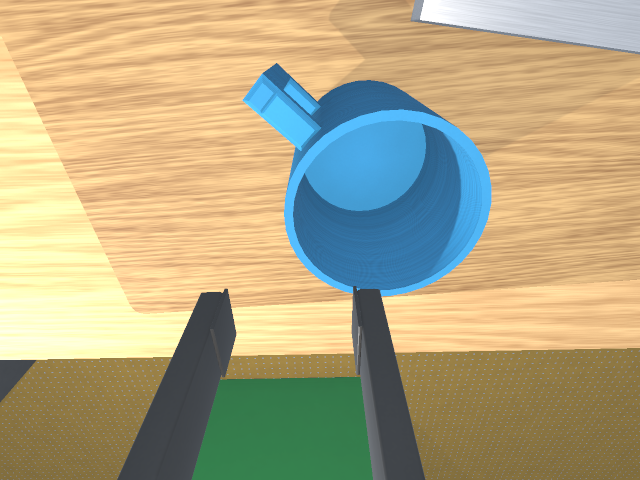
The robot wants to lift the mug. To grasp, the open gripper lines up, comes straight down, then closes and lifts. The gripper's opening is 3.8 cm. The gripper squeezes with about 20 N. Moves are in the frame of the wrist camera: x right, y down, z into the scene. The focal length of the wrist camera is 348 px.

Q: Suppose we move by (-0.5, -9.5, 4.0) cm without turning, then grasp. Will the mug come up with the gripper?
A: No.
